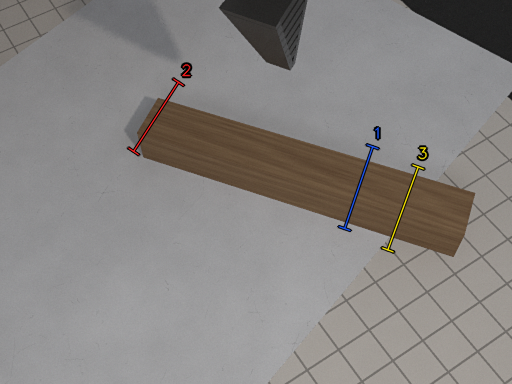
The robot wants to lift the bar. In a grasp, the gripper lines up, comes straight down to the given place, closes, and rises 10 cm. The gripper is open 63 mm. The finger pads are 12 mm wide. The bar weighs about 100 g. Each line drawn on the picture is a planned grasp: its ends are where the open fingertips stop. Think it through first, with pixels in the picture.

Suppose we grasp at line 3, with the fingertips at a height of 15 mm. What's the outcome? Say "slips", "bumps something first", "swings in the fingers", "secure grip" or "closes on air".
Open fingertips: (387, 249) and (418, 166)
Way in: clear.
The fingers overlap it by 11 mm from their tips.
Width at the pads: 29 mm
Once gripped, the pads press on it head-on.
Weight: about 100 g
Center of mass: (299, 174), 67 mm horizontally from the middle of where it's gripped
The pads can hold that.
Answer: secure grip
